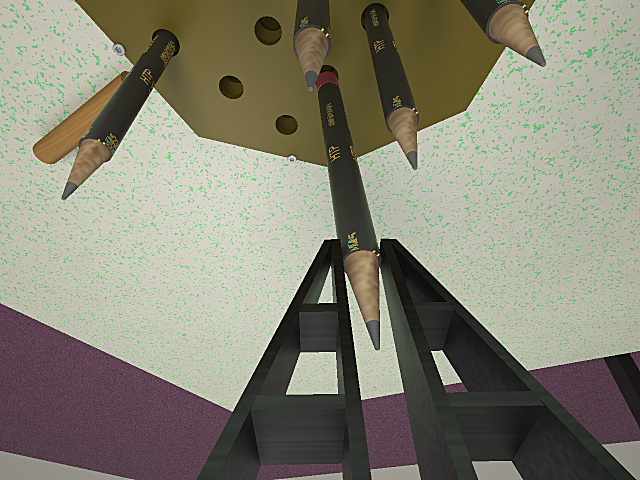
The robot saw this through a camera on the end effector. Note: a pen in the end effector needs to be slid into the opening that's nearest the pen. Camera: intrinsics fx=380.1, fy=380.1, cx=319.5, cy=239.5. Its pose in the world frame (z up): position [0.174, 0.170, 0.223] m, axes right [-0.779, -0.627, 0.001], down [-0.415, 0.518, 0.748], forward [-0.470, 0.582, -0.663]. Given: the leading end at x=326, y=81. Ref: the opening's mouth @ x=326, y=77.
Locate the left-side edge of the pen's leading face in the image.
x=318, y=82
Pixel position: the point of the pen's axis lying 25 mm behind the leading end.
x=331, y=104
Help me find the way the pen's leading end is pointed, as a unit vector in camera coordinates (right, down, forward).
[-0.06, -0.68, 0.73]
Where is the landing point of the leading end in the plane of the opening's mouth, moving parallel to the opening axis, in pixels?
x=326, y=67
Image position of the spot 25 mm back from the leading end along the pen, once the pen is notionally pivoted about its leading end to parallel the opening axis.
x=327, y=109
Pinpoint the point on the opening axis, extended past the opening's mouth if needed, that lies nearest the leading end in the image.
x=326, y=92
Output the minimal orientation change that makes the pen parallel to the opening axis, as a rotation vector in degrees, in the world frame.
[-6, -1, 0]
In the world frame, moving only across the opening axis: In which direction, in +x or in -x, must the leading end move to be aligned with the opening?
-x
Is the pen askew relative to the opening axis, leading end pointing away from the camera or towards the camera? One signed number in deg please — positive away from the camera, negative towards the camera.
5
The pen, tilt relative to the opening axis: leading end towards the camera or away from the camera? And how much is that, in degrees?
5° away
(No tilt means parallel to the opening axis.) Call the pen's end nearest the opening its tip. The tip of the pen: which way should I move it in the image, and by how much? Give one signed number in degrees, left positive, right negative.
-3°
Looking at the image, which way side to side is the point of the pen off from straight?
Left
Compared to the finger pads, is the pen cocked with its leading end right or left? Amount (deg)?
2° left
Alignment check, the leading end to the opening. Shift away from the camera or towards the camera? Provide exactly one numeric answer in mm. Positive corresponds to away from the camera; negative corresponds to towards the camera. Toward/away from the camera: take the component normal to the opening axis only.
5.0
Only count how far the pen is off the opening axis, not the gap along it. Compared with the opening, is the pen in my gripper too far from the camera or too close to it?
It's too close to the camera.
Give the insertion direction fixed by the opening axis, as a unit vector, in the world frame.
[0.00, 0.00, -1.00]
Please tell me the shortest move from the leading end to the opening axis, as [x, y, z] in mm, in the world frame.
[-3.1, 4.0, 0.0]
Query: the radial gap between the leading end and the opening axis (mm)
5.0
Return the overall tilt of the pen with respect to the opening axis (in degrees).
6
